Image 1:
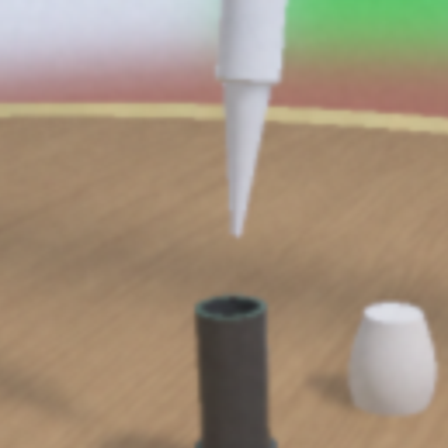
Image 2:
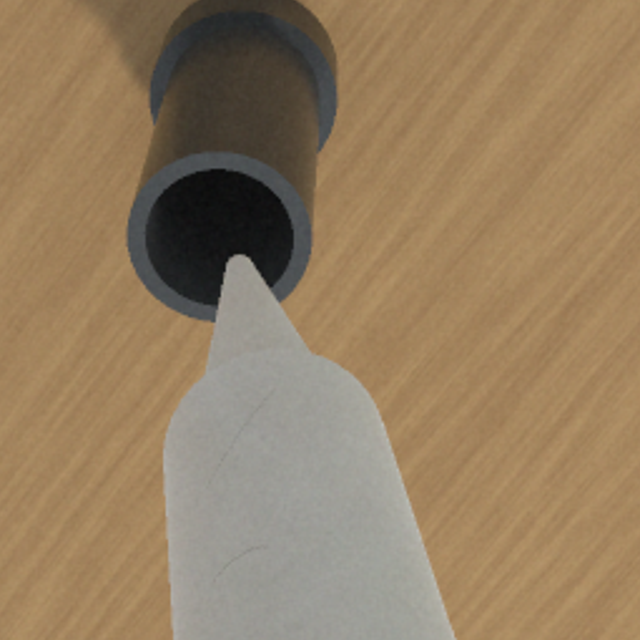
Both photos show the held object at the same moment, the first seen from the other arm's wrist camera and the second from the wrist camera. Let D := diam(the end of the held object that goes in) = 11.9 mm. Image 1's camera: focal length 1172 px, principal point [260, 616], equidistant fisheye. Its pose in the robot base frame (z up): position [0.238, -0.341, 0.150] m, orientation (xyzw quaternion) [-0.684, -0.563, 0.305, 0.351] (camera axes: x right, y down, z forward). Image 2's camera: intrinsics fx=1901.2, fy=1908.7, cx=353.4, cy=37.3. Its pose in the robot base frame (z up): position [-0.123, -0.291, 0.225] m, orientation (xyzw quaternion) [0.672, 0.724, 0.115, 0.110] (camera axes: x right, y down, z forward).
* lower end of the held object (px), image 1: [236, 234]
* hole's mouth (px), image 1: [230, 306]
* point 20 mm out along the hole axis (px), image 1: [228, 232]
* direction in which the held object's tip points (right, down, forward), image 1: [-0.07, 0.89, 0.45]
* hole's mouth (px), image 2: [219, 238]
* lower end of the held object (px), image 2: [239, 267]
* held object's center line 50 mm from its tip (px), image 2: [287, 518]
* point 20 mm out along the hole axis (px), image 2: [203, 330]
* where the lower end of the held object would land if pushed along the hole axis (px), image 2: [250, 191]
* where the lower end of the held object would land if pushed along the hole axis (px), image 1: [238, 299]
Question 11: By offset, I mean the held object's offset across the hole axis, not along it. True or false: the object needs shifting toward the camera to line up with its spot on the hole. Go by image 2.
False
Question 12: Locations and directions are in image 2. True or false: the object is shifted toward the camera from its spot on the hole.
True
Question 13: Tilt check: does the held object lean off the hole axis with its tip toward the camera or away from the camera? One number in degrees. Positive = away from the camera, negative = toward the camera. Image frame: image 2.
7
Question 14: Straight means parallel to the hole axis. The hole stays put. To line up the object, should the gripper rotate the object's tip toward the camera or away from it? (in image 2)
Rotate the tip 7° toward the camera.
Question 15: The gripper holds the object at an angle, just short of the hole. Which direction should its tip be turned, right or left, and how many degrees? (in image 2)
Right, 6 degrees
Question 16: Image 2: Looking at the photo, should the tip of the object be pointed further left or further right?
It should be pointed further right.
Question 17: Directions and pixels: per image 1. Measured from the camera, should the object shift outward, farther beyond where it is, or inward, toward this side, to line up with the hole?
Inward
